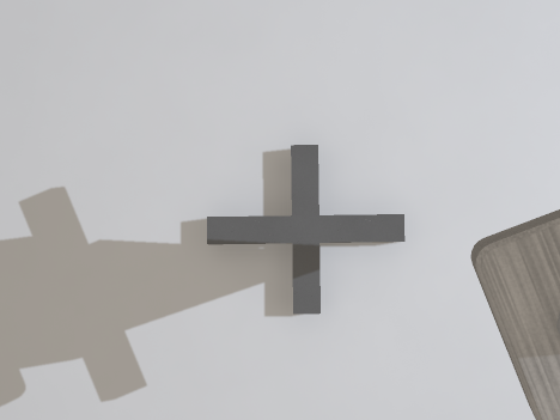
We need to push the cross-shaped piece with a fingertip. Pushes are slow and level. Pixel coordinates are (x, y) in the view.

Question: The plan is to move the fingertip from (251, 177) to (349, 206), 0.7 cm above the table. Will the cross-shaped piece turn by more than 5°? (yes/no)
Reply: yes
